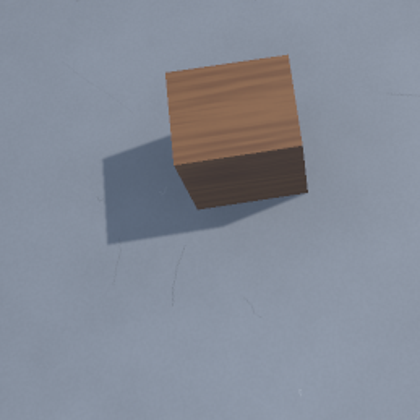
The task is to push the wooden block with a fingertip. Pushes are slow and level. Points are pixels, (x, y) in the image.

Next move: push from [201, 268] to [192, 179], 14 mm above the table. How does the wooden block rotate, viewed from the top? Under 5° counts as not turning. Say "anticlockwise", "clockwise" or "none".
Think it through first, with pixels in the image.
In the image, it goes mostly up.
The center of mass is at [240, 136].
The push's line passes left of the center of mass.
Pushing up, left of the center of mass, turns it clockwise.
Answer: clockwise
